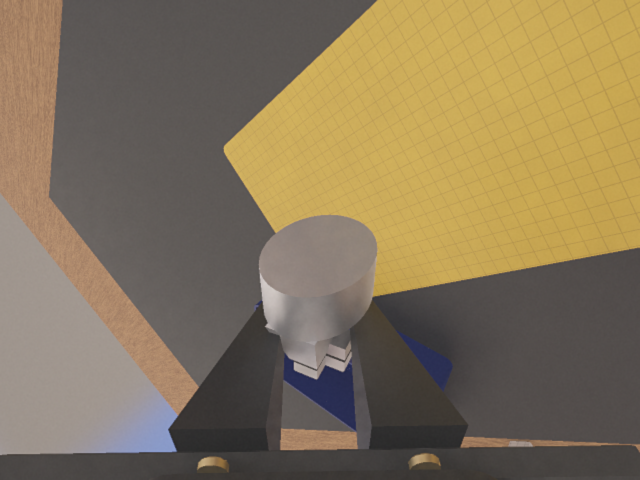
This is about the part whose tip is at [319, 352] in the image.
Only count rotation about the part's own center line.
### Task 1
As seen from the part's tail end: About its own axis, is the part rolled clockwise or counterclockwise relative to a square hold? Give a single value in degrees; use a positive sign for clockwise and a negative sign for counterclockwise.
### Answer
26
